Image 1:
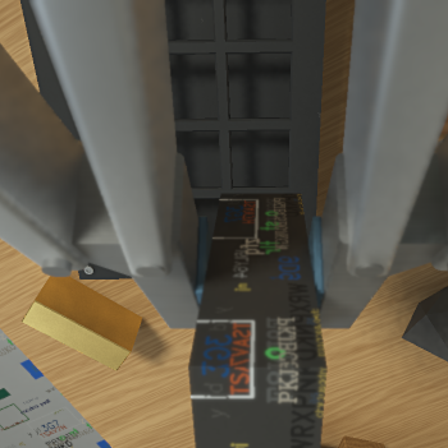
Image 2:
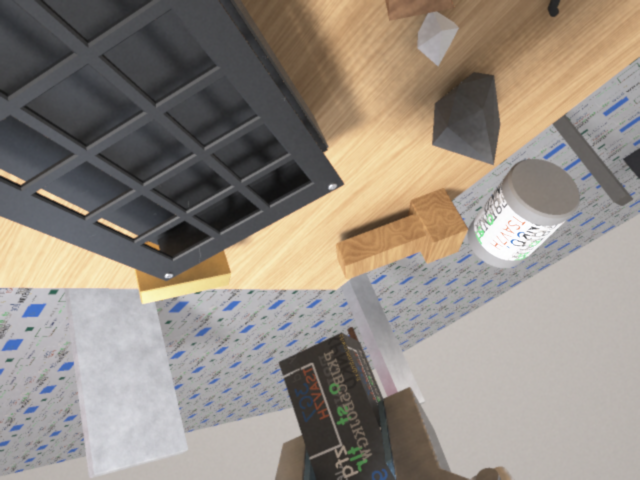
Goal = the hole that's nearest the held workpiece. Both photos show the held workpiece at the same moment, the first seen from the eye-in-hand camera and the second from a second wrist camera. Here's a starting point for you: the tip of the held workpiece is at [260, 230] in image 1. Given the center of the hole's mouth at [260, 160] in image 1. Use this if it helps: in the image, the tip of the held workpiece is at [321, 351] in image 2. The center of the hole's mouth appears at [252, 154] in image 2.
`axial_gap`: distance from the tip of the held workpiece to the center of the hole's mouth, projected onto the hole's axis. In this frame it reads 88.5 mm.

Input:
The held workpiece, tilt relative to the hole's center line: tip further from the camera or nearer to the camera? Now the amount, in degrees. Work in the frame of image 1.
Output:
0 degrees
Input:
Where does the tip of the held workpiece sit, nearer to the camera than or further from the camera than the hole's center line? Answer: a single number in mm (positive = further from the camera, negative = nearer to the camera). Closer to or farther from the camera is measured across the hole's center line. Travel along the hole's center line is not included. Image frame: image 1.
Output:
-8
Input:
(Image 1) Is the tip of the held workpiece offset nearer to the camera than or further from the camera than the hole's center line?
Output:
Nearer
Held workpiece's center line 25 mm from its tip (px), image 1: [260, 273]
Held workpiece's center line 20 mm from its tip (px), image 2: [344, 414]
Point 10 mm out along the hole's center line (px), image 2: [259, 173]
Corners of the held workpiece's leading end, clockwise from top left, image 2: [278, 362], [341, 332], [360, 342], [303, 368]
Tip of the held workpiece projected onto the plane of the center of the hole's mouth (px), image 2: [242, 144]
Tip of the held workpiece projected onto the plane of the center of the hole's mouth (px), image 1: [260, 140]
